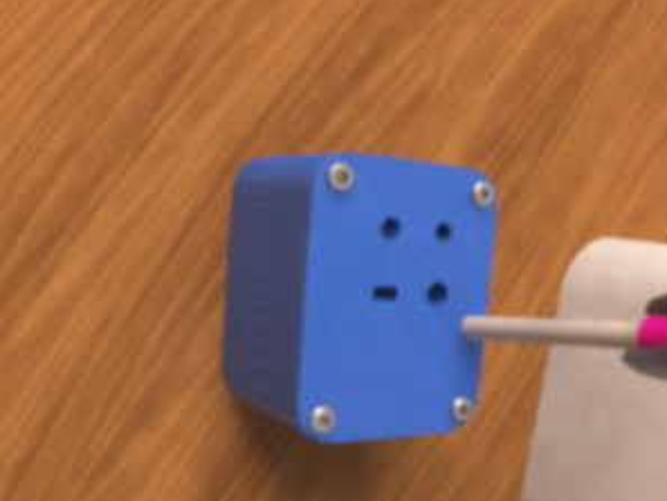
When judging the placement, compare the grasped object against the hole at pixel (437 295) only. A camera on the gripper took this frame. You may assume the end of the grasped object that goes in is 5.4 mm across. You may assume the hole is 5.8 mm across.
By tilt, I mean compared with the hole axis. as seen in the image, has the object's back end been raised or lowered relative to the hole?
it's been raised.
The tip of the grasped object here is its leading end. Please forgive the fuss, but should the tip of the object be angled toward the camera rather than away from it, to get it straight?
No
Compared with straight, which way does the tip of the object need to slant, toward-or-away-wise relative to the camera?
Away from the camera
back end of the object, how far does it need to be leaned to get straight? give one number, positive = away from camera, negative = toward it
-5°
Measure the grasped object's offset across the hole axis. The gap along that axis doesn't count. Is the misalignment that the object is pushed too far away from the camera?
Yes
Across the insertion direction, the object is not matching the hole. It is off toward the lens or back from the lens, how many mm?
Back from the lens, 10.5 mm.
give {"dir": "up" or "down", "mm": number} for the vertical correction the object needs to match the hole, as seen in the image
{"dir": "up", "mm": 5.7}
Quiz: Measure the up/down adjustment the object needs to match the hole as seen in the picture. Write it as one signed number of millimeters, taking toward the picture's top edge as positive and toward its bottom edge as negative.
+5.7 mm
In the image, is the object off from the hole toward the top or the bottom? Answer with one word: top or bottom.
bottom
